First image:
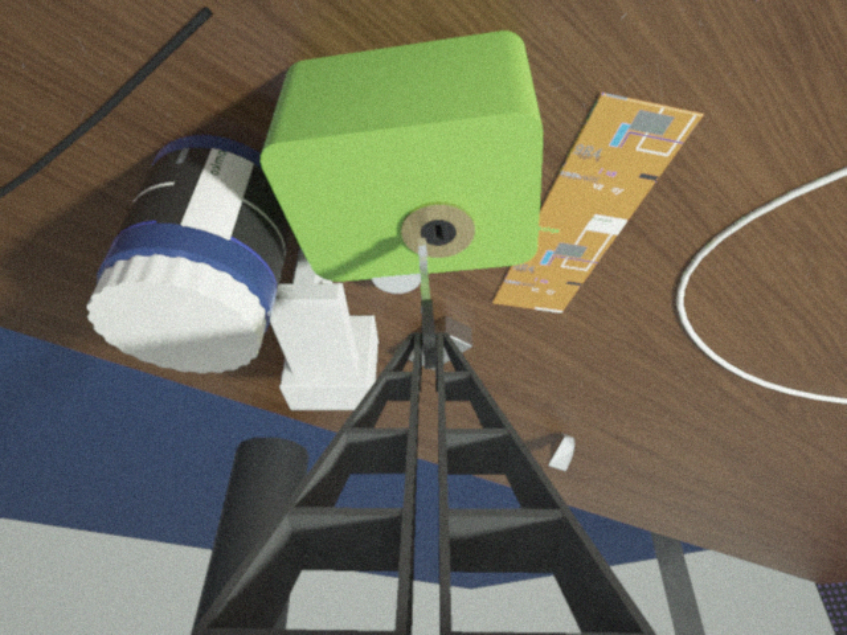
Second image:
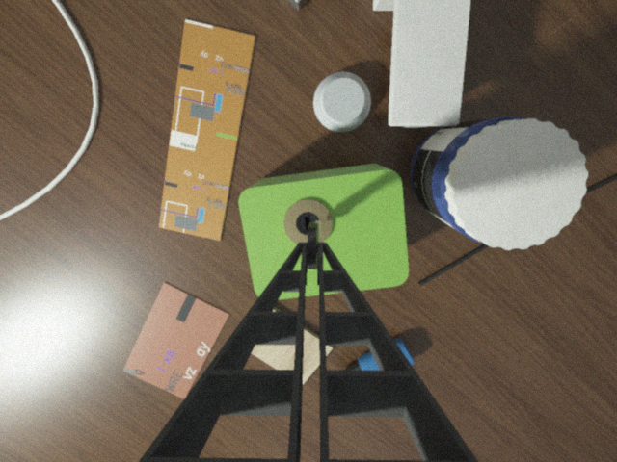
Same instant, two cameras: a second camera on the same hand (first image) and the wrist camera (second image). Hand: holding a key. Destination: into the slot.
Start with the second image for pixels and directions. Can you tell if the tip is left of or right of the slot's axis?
right

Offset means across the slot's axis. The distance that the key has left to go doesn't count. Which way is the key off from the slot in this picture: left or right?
right

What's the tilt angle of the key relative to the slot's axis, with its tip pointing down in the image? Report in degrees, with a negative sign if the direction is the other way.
1

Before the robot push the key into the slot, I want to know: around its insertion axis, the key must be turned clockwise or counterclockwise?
Counterclockwise

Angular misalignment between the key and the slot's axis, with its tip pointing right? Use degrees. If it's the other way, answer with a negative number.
3

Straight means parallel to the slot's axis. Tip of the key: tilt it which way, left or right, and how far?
3° to the left

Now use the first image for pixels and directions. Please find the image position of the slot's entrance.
(438, 232)

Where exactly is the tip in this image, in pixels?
(421, 240)

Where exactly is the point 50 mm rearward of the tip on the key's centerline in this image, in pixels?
(429, 357)

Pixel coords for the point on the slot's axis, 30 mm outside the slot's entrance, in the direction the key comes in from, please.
(439, 295)

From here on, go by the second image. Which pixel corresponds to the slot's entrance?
(307, 223)

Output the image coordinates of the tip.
(318, 226)

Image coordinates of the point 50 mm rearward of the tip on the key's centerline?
(311, 250)

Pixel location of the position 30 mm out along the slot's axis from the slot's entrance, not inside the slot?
(306, 237)

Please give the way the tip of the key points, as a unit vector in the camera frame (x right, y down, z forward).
[0.09, -0.22, 0.97]

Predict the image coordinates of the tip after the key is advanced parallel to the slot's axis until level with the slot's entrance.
(318, 224)

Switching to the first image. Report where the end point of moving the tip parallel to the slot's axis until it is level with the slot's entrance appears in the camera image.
(421, 231)
